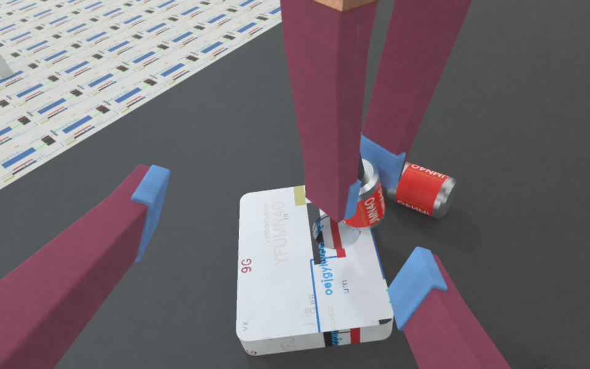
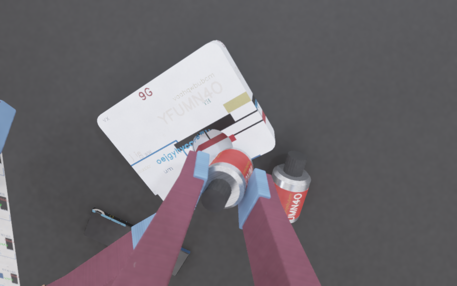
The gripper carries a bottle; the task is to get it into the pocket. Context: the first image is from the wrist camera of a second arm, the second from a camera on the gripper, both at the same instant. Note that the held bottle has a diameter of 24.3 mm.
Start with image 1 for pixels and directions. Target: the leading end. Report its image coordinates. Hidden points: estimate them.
(363, 213)
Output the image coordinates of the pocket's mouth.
(336, 229)
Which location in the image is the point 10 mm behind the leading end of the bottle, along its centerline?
(360, 202)
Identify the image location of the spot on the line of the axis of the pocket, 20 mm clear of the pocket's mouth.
(334, 204)
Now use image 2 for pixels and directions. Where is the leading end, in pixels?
(234, 165)
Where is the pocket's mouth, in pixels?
(212, 148)
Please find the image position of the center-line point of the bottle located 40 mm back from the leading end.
(216, 195)
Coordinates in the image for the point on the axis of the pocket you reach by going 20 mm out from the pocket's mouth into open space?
(206, 164)
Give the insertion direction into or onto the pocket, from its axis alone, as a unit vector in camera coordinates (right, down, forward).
[0.11, -0.42, 0.90]
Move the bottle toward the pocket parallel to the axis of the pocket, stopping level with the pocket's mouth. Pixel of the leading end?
(234, 163)
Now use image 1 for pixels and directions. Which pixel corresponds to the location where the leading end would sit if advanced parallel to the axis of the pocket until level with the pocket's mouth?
(363, 216)
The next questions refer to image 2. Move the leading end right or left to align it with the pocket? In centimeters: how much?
left, 1.6 cm
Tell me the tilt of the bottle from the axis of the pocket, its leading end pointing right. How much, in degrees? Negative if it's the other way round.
9
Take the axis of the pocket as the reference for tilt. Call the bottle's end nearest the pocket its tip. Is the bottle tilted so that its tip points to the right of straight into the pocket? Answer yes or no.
yes
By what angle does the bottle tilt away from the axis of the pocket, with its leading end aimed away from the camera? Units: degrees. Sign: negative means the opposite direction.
5
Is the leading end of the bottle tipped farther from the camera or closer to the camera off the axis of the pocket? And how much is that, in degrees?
farther, 5°
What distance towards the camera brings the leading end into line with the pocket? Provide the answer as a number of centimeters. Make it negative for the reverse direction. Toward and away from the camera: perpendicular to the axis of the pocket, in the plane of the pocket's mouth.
0.6
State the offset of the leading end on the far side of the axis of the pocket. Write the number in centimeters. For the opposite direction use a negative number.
0.6
